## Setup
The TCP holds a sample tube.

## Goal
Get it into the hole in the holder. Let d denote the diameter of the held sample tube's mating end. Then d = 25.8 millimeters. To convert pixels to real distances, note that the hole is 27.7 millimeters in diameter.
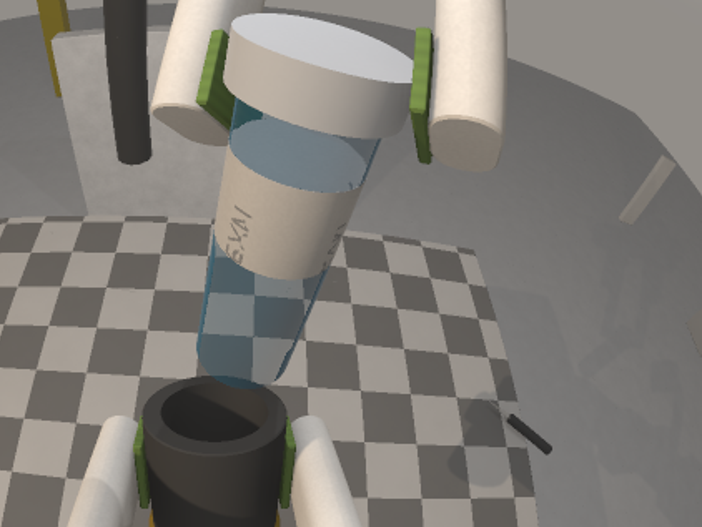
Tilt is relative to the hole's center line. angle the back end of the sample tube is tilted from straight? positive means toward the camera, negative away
+28°
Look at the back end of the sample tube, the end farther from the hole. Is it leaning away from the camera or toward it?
Toward it
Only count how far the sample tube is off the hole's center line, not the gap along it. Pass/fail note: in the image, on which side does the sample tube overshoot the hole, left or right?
Right
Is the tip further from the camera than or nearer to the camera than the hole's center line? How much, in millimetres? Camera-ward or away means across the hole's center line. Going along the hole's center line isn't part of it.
15.7 mm further
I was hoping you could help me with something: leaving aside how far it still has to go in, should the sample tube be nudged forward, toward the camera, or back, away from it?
forward
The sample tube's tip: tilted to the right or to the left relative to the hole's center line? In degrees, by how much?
8° left
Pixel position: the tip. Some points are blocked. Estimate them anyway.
(242, 351)
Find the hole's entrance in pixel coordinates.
(214, 409)
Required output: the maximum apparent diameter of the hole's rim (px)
107
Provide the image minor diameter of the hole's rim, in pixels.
59
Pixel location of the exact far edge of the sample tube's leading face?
(245, 319)
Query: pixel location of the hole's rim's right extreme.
(268, 410)
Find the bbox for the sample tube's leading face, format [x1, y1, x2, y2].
[200, 318, 283, 387]
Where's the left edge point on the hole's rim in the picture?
(161, 408)
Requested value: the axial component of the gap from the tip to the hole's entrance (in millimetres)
9.2
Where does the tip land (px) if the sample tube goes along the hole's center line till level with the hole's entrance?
(241, 380)
